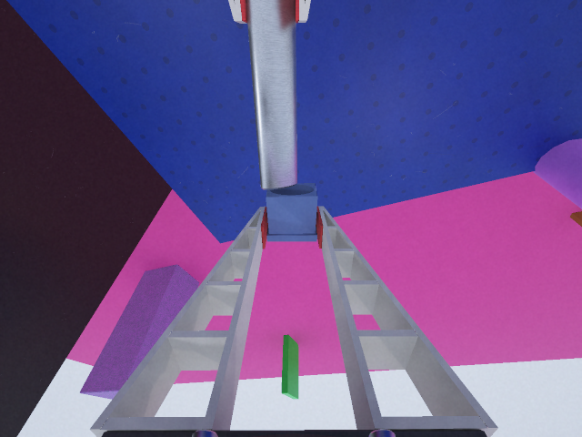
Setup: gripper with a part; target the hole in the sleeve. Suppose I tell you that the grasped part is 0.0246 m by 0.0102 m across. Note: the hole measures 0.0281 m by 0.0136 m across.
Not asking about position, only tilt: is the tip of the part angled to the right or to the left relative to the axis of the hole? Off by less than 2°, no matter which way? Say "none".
none
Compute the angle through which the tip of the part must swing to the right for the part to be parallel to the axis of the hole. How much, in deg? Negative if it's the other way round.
-1
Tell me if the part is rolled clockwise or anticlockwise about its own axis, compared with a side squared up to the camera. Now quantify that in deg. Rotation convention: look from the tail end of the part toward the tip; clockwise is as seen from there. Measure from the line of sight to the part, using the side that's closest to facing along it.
anticlockwise, 22°
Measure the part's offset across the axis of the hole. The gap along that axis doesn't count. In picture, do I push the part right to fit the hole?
Yes
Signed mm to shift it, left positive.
-7 mm
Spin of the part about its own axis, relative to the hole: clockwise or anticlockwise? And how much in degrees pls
anticlockwise, 26°
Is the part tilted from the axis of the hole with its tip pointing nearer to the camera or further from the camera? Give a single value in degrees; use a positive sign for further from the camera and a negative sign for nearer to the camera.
-12
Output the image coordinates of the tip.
(279, 186)
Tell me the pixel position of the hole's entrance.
(291, 189)
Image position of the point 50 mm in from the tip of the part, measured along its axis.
(275, 96)
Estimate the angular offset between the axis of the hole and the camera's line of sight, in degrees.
60°
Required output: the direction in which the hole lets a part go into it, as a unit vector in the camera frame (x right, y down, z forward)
[0.01, 0.80, 0.61]
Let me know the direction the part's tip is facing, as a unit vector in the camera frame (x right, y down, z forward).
[0.02, 0.91, 0.42]
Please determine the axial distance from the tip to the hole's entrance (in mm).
3 mm
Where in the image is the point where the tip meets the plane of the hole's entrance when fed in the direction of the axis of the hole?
(280, 190)
